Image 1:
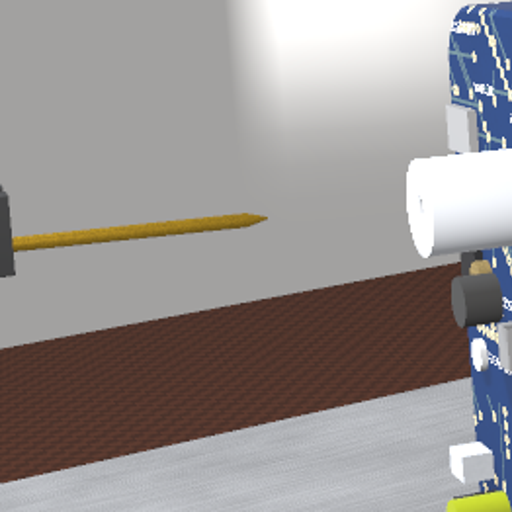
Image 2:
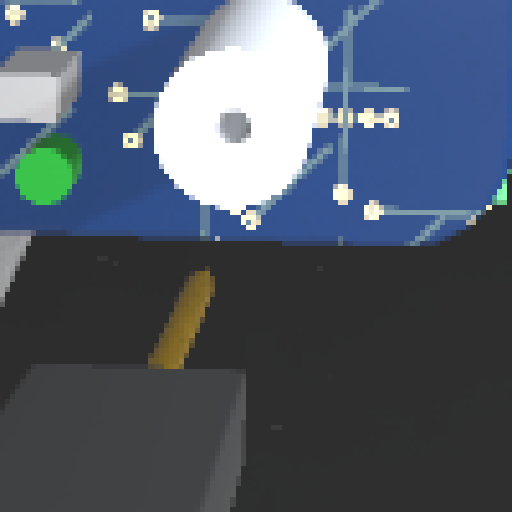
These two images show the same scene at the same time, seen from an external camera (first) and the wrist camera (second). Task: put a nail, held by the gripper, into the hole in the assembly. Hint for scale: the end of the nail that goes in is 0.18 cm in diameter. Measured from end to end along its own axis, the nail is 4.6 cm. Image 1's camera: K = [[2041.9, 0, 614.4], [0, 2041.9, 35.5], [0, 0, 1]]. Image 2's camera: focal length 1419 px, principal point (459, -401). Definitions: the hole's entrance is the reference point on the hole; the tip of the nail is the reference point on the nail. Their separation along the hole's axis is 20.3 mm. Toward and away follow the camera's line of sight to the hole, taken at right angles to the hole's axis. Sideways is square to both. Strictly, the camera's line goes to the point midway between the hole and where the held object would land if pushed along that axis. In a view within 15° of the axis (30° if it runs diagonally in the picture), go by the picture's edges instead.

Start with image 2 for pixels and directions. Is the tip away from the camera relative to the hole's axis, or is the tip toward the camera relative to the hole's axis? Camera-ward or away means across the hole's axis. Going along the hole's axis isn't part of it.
Away
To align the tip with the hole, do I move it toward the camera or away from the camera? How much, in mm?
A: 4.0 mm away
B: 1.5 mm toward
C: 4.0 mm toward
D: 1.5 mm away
B
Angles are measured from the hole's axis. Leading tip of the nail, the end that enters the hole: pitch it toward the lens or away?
Toward the lens
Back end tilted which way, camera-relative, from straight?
Toward the camera.
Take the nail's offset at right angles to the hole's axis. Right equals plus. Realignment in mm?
-2.2 mm
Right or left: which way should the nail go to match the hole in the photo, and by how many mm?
Left, 2.2 mm
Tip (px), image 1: (268, 217)
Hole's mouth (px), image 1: (419, 208)
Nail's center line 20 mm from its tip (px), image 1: (104, 235)
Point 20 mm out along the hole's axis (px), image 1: (267, 227)
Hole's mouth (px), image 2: (232, 128)
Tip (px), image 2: (206, 271)
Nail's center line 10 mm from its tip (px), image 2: (178, 333)
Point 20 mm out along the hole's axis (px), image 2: (185, 236)
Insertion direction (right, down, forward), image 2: [0.00, 0.01, 1.00]
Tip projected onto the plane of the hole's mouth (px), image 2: (250, 155)
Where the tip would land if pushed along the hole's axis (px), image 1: (423, 198)
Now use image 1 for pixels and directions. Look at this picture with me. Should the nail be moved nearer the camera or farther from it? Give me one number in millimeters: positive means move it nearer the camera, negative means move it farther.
-2.4 mm
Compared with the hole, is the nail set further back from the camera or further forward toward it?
Further forward
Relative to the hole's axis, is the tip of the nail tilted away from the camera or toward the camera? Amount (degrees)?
5.1 degrees toward
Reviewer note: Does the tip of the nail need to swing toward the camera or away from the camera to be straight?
The tip needs to swing 5.1° away from the camera.
